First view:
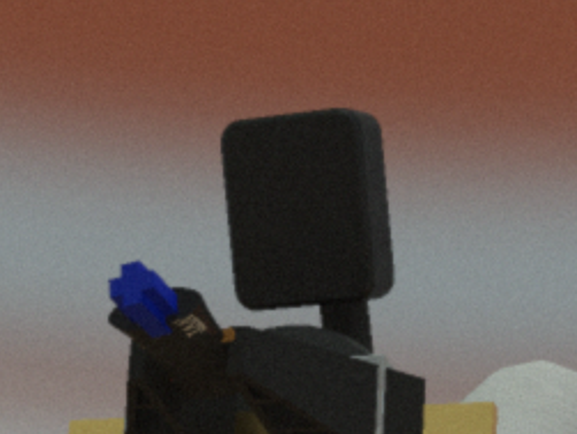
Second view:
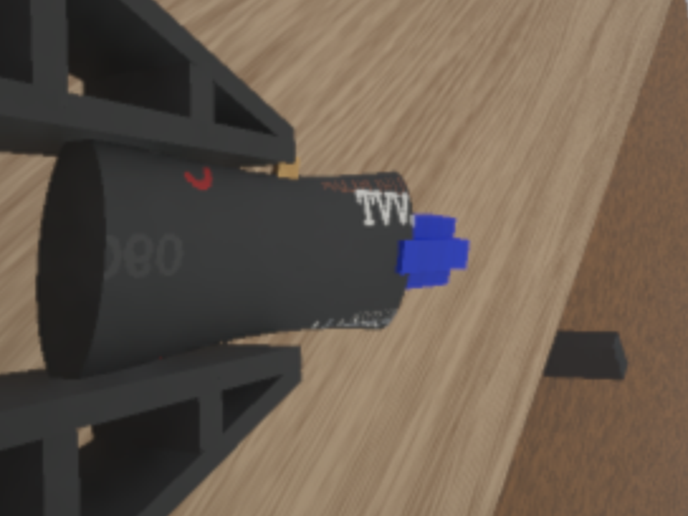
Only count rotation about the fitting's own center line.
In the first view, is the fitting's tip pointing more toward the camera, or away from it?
Toward
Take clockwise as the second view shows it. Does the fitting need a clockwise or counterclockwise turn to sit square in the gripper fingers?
Counterclockwise
